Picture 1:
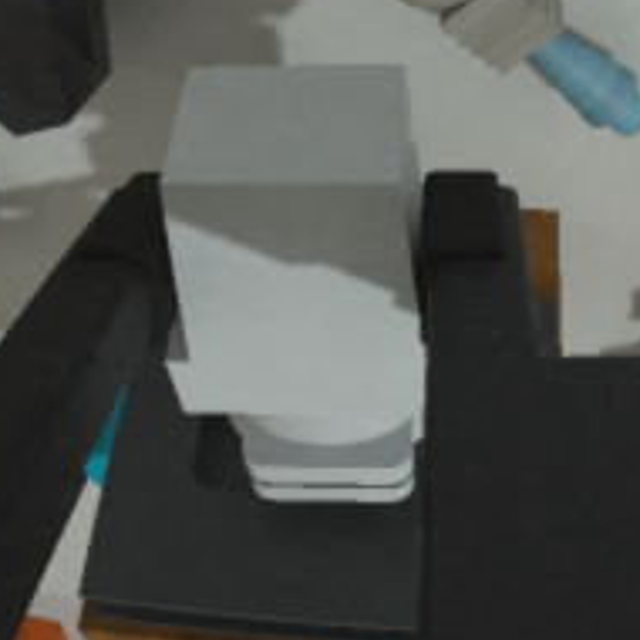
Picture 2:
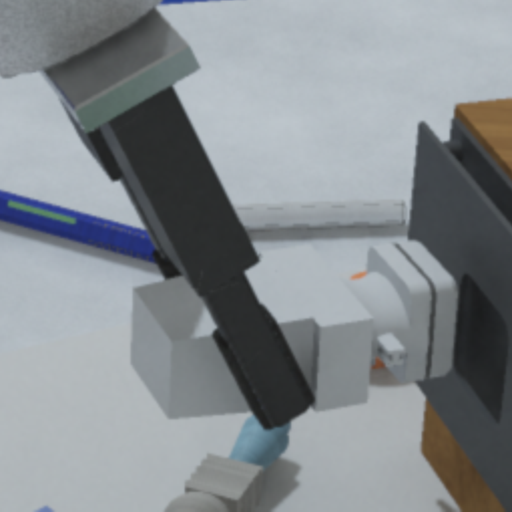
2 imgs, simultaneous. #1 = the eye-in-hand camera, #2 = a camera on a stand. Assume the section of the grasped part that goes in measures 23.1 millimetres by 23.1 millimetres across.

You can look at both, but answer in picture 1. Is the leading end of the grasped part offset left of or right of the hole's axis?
right
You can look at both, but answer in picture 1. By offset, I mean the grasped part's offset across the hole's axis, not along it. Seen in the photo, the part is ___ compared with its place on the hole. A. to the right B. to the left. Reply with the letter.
A
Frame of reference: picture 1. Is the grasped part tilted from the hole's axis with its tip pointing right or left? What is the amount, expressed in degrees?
2° right
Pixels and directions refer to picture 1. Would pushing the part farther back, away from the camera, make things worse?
No
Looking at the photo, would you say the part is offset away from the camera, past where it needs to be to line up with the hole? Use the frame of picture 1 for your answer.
No
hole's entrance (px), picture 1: [282, 420]
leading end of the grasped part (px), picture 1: [337, 434]
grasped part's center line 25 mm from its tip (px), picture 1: [320, 337]
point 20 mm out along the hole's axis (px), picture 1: [269, 348]
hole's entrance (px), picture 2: [480, 349]
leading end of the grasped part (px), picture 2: [433, 306]
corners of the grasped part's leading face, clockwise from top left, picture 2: [415, 238], [458, 284], [450, 376], [409, 328]
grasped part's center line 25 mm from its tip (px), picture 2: [324, 324]
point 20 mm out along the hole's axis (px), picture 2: [393, 362]
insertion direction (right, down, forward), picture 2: [0.89, -0.08, 0.45]
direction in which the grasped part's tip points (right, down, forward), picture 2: [0.87, -0.09, 0.48]
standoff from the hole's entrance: 7 mm
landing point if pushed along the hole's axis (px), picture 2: [465, 302]
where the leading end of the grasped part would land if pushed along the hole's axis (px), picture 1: [339, 458]
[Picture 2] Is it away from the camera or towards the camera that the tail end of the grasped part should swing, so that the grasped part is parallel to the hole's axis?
away
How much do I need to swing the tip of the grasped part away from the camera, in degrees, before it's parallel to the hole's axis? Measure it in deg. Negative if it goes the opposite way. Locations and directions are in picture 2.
-2
